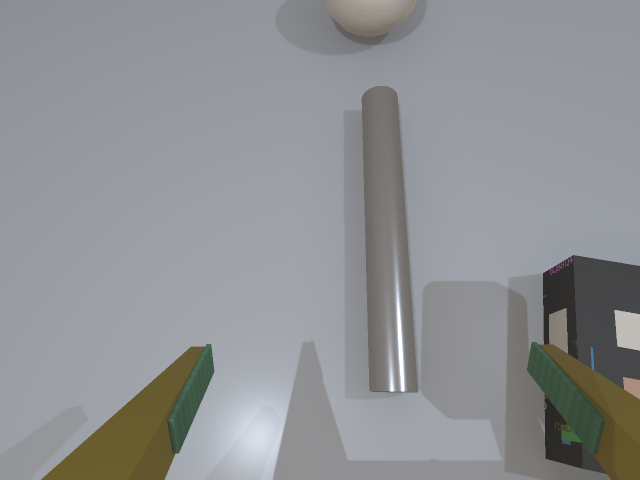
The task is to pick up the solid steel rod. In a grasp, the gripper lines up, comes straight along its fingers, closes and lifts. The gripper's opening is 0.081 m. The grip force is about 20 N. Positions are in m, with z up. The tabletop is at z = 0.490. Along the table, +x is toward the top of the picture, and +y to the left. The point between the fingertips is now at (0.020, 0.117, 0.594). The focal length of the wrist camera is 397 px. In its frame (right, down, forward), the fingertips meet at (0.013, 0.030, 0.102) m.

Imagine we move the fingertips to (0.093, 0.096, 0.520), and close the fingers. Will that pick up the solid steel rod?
No

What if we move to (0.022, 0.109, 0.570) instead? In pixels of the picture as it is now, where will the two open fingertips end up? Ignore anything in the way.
(260, 360) and (518, 358)

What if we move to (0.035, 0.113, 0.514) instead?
(272, 341) and (449, 340)

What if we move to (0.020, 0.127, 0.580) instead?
(193, 362) and (471, 361)

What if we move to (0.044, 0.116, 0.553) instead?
(251, 304) and (468, 302)

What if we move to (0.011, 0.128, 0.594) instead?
(165, 394) and (490, 393)
